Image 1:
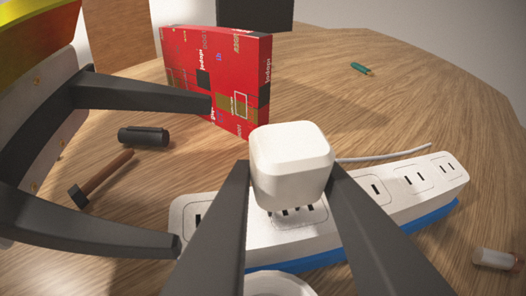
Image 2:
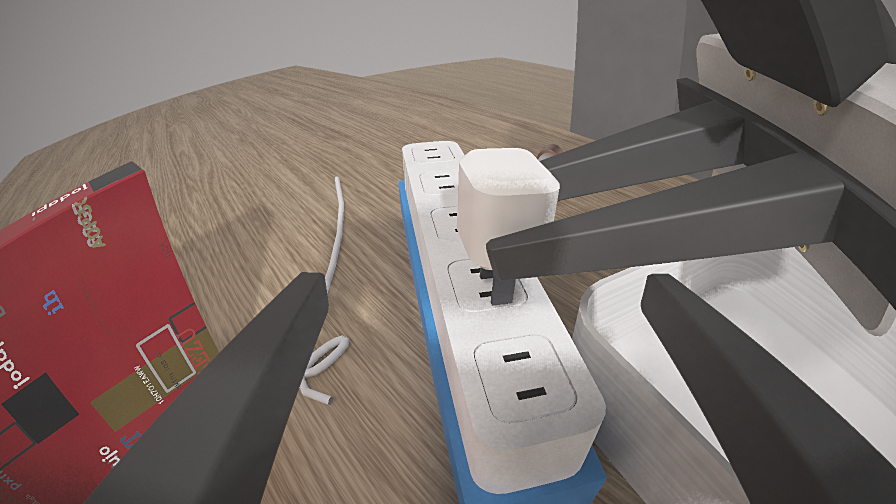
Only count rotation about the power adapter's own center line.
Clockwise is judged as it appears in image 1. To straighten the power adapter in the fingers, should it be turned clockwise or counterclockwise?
Clockwise
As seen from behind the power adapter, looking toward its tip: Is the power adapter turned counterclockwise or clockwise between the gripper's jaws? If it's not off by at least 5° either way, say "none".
Counterclockwise
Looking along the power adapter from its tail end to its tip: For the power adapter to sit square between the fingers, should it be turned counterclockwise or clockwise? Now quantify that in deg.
Clockwise, 12°
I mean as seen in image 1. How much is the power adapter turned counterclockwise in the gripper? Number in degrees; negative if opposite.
12
